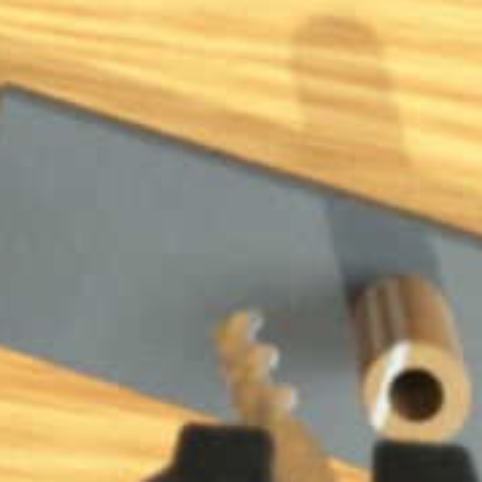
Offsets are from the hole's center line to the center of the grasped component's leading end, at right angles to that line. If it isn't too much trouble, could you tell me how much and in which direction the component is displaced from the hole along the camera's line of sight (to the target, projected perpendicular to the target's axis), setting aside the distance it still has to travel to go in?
12.5 mm toward the camera
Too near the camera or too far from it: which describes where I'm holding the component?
Too near the camera.
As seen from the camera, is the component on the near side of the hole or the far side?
near
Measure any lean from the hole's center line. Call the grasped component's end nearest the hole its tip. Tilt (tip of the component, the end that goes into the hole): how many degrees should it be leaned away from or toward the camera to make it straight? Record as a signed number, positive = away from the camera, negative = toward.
-7°
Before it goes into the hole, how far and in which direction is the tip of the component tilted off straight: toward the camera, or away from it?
7° away from the camera
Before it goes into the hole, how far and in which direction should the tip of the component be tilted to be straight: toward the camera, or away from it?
7° toward the camera
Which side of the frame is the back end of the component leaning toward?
Right
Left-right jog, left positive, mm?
-21.2 mm
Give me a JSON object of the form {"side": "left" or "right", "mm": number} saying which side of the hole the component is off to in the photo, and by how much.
{"side": "left", "mm": 21.2}
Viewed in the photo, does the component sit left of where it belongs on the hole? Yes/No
Yes
